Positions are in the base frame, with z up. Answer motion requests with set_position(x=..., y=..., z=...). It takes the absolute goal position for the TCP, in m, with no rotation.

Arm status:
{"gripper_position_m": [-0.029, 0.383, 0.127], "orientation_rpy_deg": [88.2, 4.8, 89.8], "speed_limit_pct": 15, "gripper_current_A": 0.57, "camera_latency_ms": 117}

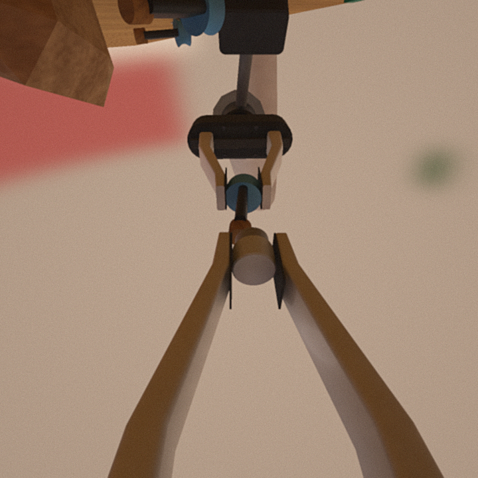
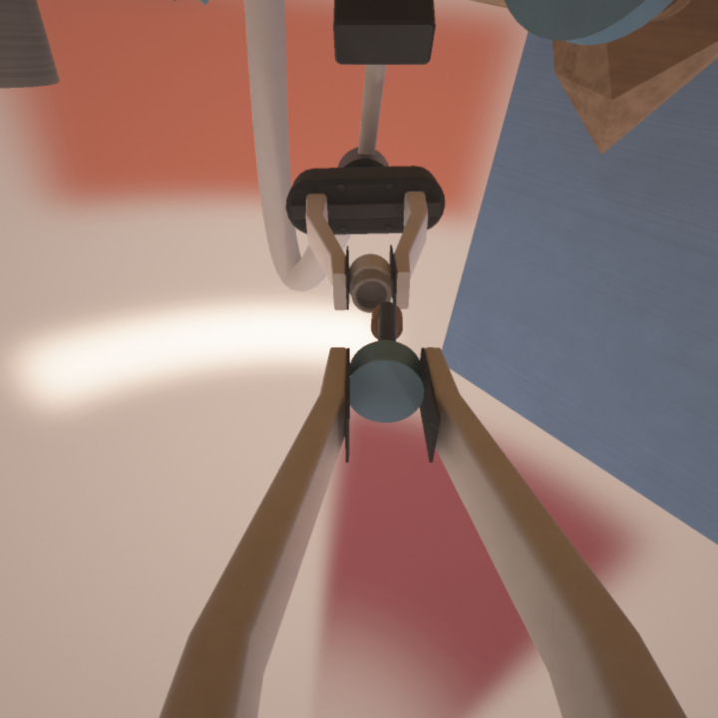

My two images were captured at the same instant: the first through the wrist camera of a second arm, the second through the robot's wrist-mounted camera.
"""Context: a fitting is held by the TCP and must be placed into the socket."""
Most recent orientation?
[88.2, 4.8, 89.8]
